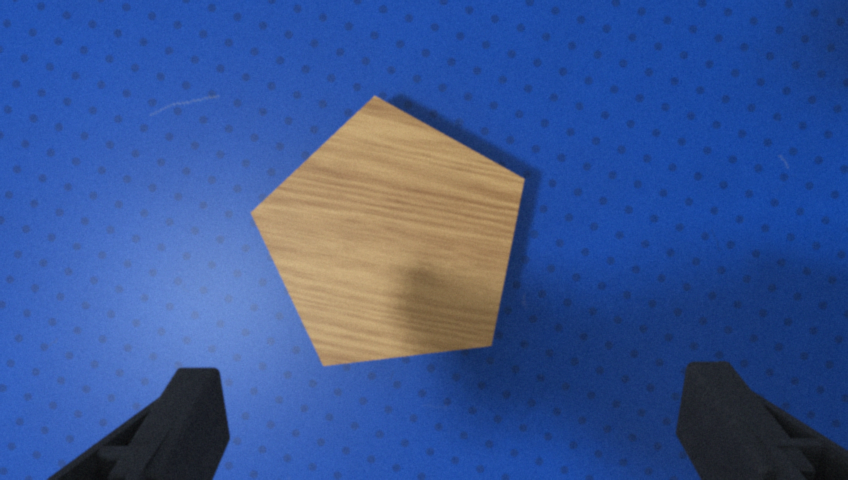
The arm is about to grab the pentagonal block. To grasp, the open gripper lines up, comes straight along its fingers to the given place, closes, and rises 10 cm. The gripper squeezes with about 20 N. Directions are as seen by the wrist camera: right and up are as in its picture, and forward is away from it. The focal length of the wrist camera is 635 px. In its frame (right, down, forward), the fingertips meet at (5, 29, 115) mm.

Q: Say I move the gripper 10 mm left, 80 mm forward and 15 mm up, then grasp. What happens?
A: It slips out of the fingers as they lift.

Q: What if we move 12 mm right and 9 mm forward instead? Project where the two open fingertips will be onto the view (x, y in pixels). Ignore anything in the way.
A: (300, 392) and (722, 387)

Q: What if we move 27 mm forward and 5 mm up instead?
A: (263, 350) and (631, 345)

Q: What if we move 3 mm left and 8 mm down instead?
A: (210, 450) and (663, 446)

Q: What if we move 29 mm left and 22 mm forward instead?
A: (125, 377) and (505, 373)
